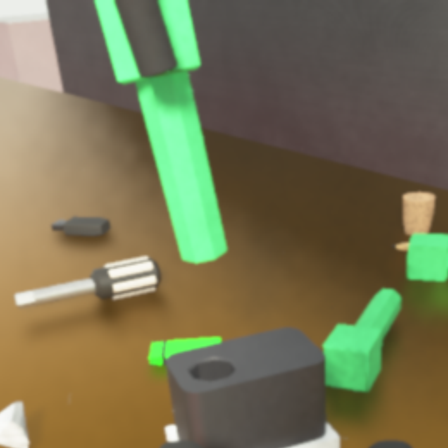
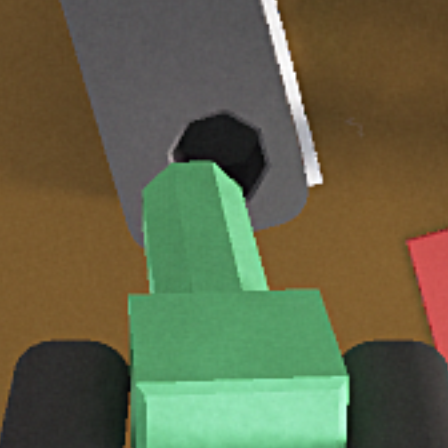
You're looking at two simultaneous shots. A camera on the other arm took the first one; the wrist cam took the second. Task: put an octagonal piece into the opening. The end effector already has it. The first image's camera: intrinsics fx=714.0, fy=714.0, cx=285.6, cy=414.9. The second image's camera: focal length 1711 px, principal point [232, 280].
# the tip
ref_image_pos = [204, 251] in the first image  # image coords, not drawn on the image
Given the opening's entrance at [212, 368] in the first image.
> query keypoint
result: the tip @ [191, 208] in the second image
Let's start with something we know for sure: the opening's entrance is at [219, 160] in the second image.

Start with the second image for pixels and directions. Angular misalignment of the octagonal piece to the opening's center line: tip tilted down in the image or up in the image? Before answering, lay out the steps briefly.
Tip at [191, 208]
50 mm back along its center line: [219, 356]
If it were straight, that would be at [182, 308]
The difference has a component of 49.5 px down in the image
At about 8.1 px/mm, that's 49.5 / 8.1 = 6.1 mm
Its back end leans asin(6.1 / 50) = 7° that way, so its tip points up in the image
So: Up
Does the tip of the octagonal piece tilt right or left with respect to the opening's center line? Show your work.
Tip at [191, 208]
50 mm back along its center line: [219, 356]
If it were straight, that would be at [182, 308]
The difference has a component of 37.2 px right
At about 8.5 px/mm, that's 37.2 / 8.5 = 4.4 mm
Its back end leans asin(4.4 / 50) = 5° that way, so its tip points left
So: Left
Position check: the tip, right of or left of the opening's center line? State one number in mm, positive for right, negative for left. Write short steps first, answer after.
Tip at [191, 208], opening at [219, 160]
Gap along the axis ≈ 40.8 mm
Pushed straight in, it lands at [197, 151]
Its miss has a component of 21.7 px left
Scale that way ≈ 5.94 px/mm
Offset = 21.7 / 5.94 = 3.7 mm
So: -3.7
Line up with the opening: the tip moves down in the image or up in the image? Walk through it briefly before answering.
Tip at [191, 208], opening at [219, 160]
Gap along the axis ≈ 40.8 mm
Pushed straight in, it lands at [197, 151]
Its miss has a component of 8.7 px up in the image
Scale that way ≈ 5.83 px/mm
Offset = 8.7 / 5.83 = 1.5 mm
So: Down
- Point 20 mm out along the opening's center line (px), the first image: [206, 315]
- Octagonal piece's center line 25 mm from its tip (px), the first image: [185, 174]
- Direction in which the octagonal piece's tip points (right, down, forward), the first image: [0.15, 0.77, 0.62]
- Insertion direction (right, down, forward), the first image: [0.04, 0.84, 0.55]
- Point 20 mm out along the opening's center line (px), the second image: [218, 186]
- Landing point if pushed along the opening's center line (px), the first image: [216, 363]
